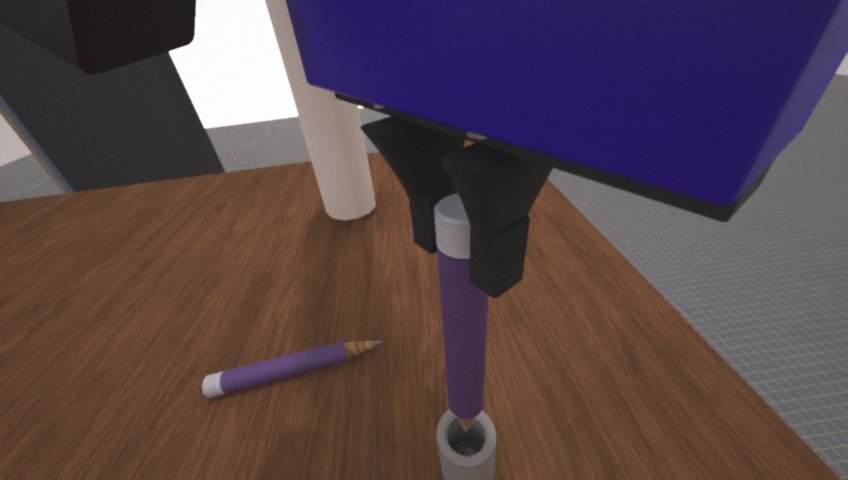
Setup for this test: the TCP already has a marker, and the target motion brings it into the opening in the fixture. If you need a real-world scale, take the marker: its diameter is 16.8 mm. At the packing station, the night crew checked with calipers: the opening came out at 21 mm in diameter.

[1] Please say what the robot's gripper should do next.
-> It's lined up and straight, so push it straight in.

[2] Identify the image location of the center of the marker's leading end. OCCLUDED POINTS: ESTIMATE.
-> (466, 430)

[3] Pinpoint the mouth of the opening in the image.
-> (465, 433)

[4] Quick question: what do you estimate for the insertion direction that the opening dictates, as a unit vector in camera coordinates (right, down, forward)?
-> [0.10, 0.82, 0.57]

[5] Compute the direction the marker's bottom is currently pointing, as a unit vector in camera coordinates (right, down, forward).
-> [0.08, 0.80, 0.59]

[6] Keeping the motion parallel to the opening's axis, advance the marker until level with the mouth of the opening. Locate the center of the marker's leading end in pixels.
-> (466, 436)

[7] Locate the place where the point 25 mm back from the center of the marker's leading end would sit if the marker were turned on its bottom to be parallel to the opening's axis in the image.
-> (464, 405)
